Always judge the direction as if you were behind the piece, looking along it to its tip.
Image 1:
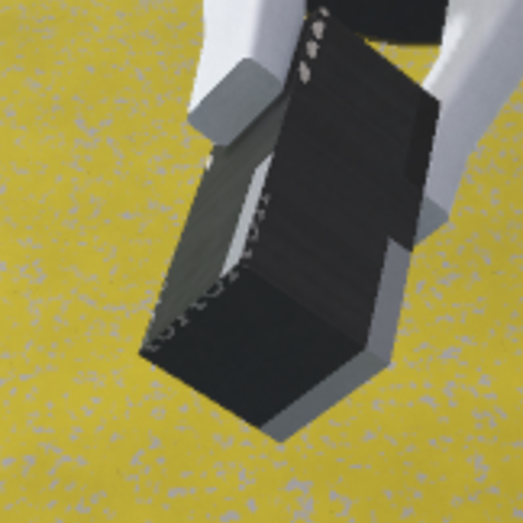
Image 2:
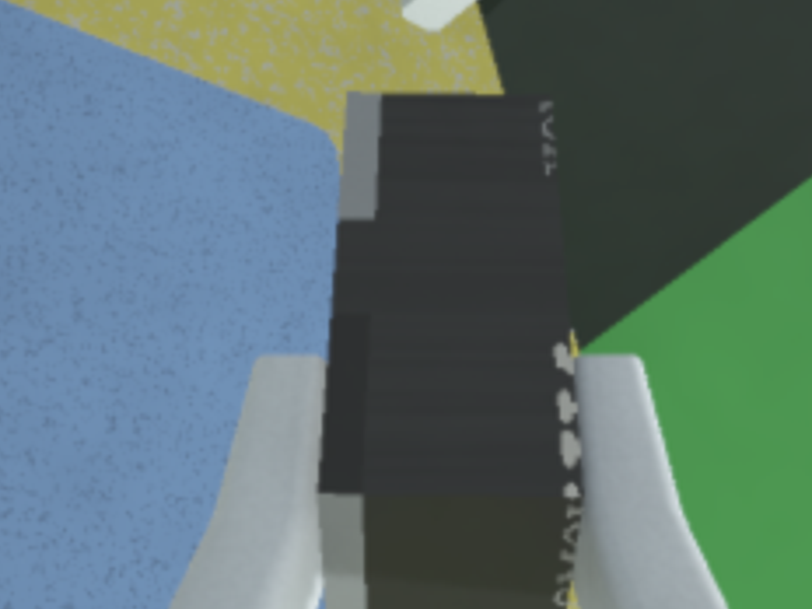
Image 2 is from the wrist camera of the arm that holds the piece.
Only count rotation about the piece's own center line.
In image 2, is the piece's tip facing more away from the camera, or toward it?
Away
